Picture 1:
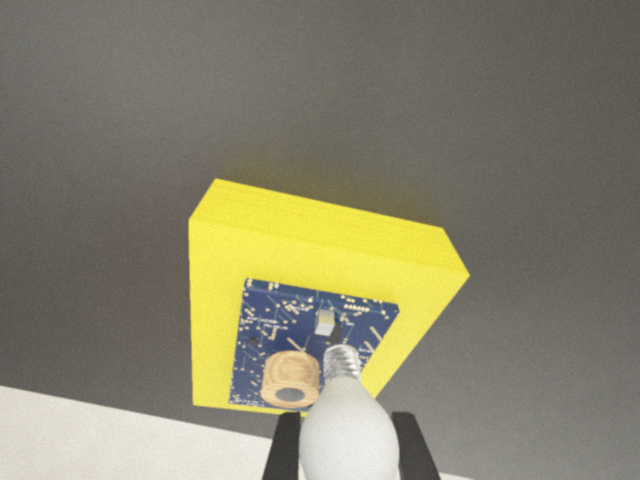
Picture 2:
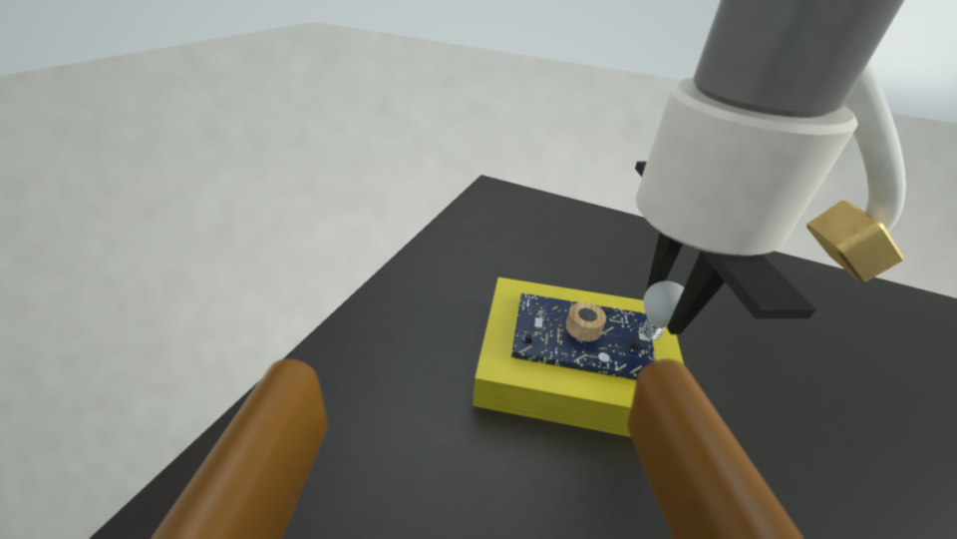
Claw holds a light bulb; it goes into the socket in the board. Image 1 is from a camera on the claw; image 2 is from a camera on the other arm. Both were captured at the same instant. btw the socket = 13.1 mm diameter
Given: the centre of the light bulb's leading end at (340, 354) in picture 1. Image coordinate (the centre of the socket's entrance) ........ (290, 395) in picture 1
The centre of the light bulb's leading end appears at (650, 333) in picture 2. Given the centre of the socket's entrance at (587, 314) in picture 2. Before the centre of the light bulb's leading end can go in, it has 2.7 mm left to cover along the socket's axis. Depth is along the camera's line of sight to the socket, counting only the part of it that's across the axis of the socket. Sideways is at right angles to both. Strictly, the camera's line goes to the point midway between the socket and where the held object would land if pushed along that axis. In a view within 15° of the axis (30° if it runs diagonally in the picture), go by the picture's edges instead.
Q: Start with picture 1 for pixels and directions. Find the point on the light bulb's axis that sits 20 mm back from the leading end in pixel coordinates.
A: (345, 415)
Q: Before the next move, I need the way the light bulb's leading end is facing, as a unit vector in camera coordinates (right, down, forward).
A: [-0.02, -0.58, 0.82]
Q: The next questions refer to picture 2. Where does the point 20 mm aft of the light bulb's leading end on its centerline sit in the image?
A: (662, 311)
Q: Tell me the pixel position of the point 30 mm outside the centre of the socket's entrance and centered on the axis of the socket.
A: (597, 281)
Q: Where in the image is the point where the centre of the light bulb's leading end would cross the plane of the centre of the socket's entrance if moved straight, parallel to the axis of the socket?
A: (649, 336)
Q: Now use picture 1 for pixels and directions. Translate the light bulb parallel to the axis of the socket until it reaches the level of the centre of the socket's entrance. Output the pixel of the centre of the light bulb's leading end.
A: (340, 347)
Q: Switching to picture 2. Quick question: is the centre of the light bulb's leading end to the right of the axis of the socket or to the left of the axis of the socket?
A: Right
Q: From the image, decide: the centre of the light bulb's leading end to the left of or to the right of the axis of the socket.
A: Right
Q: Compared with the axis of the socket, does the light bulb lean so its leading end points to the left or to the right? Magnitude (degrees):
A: 2° left
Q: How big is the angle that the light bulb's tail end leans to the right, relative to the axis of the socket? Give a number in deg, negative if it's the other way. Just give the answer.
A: 2
